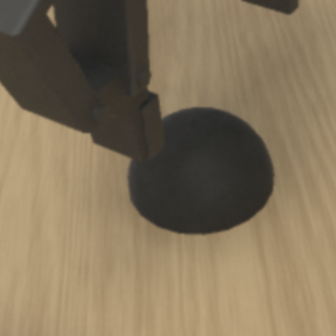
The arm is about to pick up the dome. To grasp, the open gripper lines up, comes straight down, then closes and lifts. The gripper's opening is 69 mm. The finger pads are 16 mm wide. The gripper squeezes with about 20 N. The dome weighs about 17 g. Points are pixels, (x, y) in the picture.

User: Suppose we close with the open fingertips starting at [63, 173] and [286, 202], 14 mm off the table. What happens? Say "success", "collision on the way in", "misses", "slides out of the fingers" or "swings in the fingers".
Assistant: slides out of the fingers
